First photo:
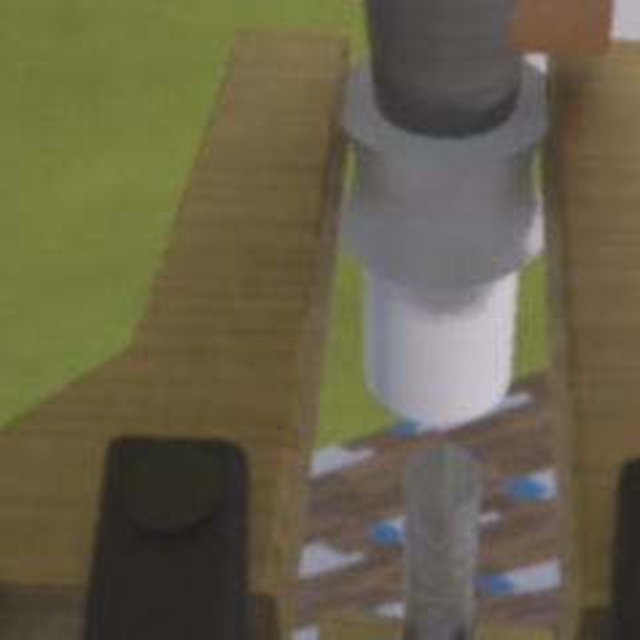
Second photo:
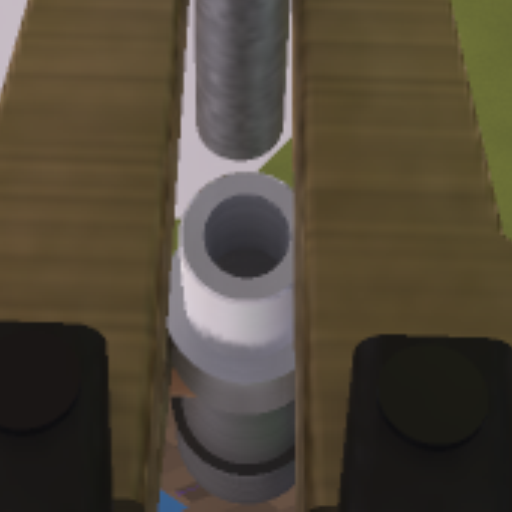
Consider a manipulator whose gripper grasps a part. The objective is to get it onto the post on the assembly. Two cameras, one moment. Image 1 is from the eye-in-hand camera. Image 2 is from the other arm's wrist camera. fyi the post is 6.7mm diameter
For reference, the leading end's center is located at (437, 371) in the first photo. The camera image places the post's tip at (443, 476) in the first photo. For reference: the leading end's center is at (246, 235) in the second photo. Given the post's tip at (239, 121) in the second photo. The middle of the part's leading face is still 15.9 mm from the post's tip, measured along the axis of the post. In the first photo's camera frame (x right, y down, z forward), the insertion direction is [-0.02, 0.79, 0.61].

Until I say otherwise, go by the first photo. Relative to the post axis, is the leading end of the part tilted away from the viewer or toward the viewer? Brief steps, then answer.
If it were straight, the part would be seen about 37° from end-on
It's seen about 45° from end-on
Its tail end leans 45 - 37 = 8° away from the viewer, so its leading end points toward the viewer
Answer: Toward

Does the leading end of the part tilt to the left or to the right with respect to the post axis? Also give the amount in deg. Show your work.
Leading end at (437, 371)
30 mm back along its center line: (446, 49)
If it were straight, that would be at (447, 84)
The difference has a component of 2.2 px to the left
At about 14.98 px/mm, that's 2.2 / 14.98 = 0.1 mm
Its tail end leans asin(0.1 / 30) = 0° that way
Answer: 0 degrees

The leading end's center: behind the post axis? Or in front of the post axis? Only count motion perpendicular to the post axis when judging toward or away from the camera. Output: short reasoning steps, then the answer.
The first photo: leading end at (437, 371), post at (443, 476)
The second photo: leading end at (246, 235), post at (239, 121)
Let g be the gap along the axis, d the offset away from the first photo's camera, and s the offset to the right in the first photo
s ≈ -0.8 mm
In the first photo it looks 7.8 mm out along the axis: 0.55 g + 0.83 d = 7.8
In the second photo it looks 9.2 mm out along the axis: 0.52 g - 0.85 d - 0.04 s = 9.2
Solving: g = 15.8 mm, d = -1.1 mm
Answer: In front
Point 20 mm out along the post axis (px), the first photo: (449, 326)
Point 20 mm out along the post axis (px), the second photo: (237, 245)
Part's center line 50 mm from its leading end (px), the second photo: (247, 397)
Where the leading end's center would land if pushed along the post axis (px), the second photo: (249, 135)
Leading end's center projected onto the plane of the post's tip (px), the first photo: (433, 486)
